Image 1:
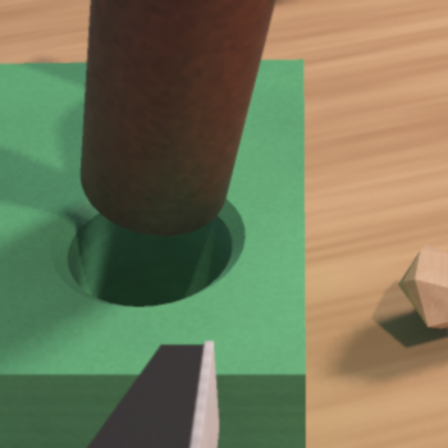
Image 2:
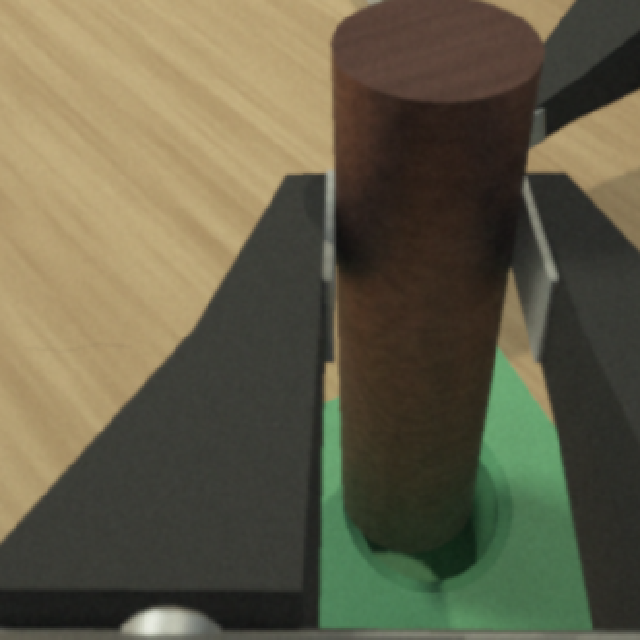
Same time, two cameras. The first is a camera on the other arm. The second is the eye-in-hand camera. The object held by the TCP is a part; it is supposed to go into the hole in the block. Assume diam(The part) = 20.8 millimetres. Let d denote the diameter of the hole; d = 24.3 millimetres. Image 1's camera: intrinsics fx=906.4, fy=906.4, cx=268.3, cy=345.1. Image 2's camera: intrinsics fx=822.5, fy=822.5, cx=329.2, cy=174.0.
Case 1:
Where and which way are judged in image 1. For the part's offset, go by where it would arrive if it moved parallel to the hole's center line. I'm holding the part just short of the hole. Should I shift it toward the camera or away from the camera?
I should shift it toward the camera.
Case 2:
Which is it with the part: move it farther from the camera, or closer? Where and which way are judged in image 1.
Move it closer to the camera, 3.0 mm.
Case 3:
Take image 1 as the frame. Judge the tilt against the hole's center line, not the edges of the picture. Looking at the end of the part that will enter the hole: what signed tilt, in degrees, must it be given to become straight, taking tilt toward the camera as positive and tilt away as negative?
10.4°
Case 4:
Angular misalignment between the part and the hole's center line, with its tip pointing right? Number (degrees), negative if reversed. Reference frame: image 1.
-12.0
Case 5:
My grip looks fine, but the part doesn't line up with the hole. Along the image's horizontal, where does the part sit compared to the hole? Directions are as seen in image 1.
To the right of it.
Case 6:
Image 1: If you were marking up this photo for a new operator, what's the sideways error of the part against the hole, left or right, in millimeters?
Right, 2.2 mm
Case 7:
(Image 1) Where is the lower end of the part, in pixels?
(154, 179)
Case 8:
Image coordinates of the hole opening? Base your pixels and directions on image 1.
(148, 238)
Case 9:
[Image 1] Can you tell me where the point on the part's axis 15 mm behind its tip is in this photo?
(167, 97)
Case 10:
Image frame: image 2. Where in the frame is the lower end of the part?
(407, 488)
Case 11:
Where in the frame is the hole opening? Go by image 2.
(427, 499)
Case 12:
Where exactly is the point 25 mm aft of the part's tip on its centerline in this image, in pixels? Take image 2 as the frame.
(413, 391)
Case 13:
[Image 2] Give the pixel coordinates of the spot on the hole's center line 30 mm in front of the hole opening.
(442, 442)
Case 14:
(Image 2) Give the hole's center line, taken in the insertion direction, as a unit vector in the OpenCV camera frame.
[0.03, 0.58, 0.81]
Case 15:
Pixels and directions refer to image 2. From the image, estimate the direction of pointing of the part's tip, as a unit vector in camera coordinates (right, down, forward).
[0.02, 0.78, 0.62]
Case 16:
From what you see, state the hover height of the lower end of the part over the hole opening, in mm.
7.9
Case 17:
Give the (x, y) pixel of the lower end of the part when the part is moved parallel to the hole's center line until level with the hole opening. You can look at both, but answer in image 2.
(404, 500)
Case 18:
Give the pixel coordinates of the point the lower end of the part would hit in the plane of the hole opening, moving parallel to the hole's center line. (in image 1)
(161, 223)
